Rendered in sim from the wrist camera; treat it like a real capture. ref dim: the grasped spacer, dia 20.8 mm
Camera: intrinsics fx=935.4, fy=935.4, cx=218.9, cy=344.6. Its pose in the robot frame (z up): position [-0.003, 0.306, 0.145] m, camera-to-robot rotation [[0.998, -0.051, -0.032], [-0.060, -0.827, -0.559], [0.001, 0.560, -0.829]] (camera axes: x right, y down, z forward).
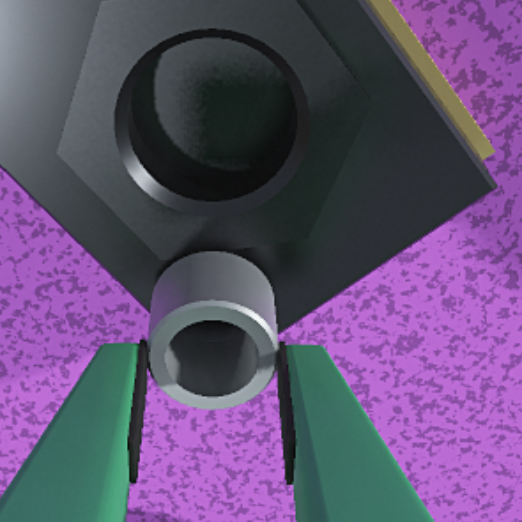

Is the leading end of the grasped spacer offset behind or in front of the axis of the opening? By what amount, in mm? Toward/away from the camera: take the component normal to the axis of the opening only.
Behind, 31 mm
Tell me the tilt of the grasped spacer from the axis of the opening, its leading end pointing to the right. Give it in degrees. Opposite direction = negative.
0
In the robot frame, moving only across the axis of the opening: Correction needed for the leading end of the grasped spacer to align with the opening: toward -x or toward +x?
+x
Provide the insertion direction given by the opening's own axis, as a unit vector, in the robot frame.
[0.00, 0.00, -1.00]
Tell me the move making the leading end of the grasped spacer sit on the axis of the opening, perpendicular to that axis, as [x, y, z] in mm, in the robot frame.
[1.8, 30.5, 0.0]
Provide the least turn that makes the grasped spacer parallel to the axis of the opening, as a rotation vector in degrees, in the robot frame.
[0, 0, 0]
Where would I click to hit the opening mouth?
(212, 128)
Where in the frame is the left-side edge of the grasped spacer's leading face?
(151, 304)
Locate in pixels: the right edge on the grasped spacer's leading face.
(274, 306)
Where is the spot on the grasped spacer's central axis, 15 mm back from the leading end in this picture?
(212, 355)
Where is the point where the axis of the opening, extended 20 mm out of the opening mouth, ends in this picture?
(211, 182)
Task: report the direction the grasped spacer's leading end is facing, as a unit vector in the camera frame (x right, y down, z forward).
[0.00, -0.56, 0.83]
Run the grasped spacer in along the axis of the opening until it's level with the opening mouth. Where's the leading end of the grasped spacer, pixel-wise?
(213, 300)
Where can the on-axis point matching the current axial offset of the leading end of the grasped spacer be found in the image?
(212, 132)
